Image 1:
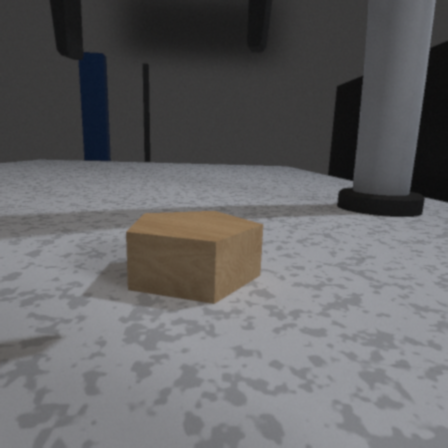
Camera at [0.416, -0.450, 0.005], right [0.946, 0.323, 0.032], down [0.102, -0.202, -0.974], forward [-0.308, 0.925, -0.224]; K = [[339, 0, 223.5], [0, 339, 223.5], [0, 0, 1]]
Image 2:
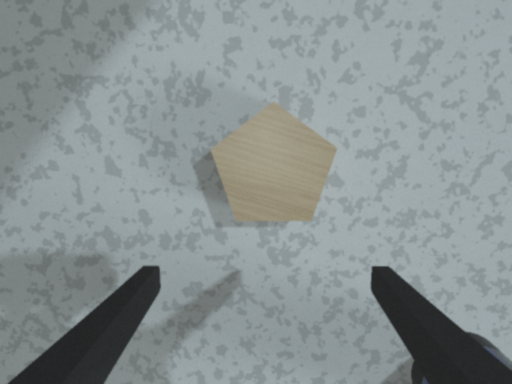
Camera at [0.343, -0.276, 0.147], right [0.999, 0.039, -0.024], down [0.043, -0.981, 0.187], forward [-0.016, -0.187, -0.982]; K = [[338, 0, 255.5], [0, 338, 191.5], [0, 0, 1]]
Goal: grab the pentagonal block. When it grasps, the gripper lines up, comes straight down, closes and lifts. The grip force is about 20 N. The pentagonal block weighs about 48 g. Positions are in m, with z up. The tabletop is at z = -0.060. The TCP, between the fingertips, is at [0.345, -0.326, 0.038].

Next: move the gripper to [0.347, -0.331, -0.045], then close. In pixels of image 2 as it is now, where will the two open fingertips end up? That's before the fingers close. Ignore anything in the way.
[205, 223] and [327, 222]

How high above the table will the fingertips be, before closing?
0.015 m

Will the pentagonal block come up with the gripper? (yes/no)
no

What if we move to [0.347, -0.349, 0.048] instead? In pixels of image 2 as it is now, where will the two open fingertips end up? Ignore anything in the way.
[156, 353] and [377, 355]

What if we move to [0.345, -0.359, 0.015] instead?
[177, 324] and [345, 325]

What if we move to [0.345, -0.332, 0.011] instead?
[180, 260] and [349, 260]

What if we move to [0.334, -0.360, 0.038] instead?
[129, 360] and [328, 362]
